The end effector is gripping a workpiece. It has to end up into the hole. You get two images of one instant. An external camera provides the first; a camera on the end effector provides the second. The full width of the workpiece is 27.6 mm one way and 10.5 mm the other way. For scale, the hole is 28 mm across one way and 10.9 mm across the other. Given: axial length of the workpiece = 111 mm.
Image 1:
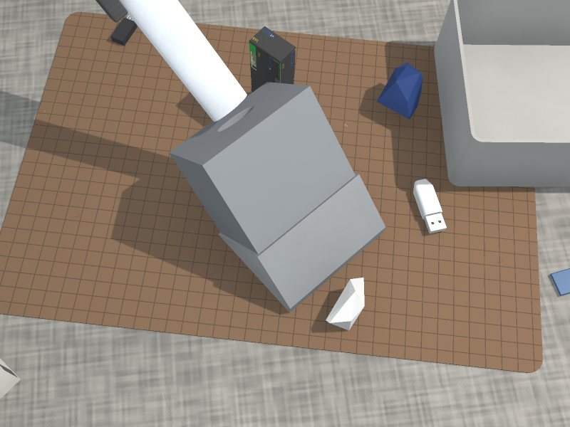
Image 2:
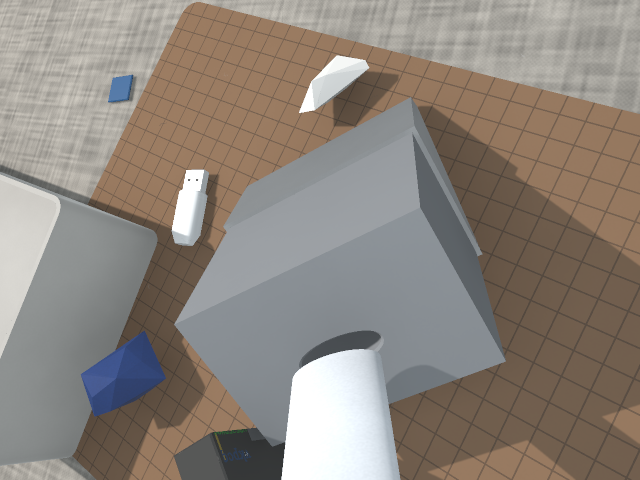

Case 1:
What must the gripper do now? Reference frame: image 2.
Swing the workpiece's tail end 5° left and 8° away from the camera, pivoting on its tip. Roll it 11° counterclockwise, as seen from its tail end. Move the workpiece 0.6 mm right and 0.7 mm away from the camera. Then push it straight in.

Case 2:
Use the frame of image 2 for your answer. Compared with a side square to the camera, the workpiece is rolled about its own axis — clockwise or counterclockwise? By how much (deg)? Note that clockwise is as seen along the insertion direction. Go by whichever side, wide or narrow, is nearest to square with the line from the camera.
counterclockwise, 18°
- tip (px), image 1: (230, 107)
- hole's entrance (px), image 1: (235, 118)
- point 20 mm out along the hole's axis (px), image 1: (220, 92)
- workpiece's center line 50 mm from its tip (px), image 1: (182, 45)
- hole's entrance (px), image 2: (340, 353)
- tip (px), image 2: (336, 368)
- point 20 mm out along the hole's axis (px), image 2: (334, 398)
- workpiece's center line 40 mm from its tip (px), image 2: (338, 461)
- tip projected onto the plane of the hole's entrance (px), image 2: (338, 351)
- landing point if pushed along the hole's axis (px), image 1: (236, 118)
